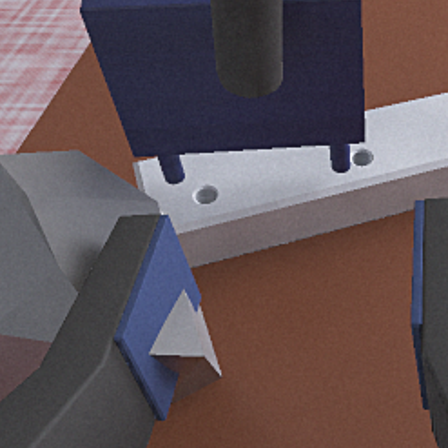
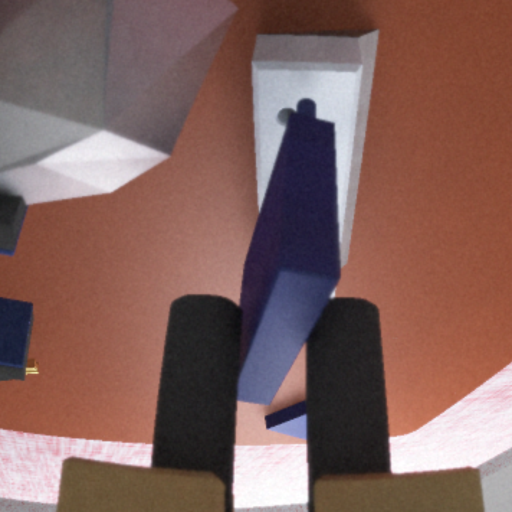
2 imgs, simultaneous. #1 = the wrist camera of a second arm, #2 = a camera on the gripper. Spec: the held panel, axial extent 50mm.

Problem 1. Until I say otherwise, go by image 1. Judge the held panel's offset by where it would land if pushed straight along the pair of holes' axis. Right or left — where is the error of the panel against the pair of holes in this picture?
Left

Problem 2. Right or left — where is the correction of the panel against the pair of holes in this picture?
Right

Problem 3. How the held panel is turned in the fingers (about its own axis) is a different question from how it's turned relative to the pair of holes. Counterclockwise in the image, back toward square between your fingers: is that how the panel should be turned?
Yes

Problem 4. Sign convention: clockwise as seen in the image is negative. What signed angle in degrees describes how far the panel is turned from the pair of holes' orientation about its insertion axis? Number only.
-14

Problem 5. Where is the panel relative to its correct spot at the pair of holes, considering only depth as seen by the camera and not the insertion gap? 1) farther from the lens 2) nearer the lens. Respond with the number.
2

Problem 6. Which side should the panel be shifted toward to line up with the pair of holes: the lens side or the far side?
the far side
